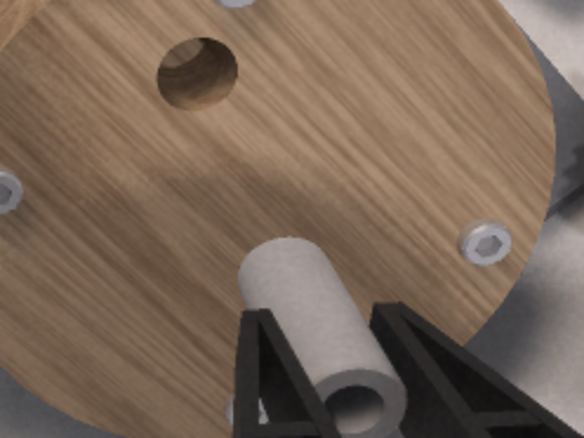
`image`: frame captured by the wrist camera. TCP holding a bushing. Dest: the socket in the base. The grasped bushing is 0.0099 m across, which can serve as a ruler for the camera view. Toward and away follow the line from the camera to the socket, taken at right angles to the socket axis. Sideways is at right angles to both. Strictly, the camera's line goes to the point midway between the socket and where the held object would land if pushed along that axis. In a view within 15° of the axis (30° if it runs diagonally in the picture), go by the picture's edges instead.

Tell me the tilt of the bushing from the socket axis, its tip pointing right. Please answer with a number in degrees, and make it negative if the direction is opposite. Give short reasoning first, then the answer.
Tip at (283, 275)
20 mm back along its center line: (345, 396)
If it were straight, that would be at (353, 394)
The difference has a component of 7.3 px left
At about 11.11 px/mm, that's 7.3 / 11.11 = 0.7 mm
Its back end leans asin(0.7 / 20) = 2° that way, so its tip points right
So: 2

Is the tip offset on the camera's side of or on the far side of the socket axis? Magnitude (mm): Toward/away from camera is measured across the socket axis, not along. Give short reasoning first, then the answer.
Tip at (283, 275), socket at (197, 75)
Gap along the axis ≈ 28.6 mm
Pushed straight in, it lands at (215, 158)
Its miss has a component of 82.0 px away from the camera
Scale that way ≈ 6.65 px/mm
Offset = 82.0 / 6.65 = 12.3 mm
So: far side, 12.3 mm
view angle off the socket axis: 27°
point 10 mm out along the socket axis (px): (217, 105)
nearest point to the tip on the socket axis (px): (264, 177)
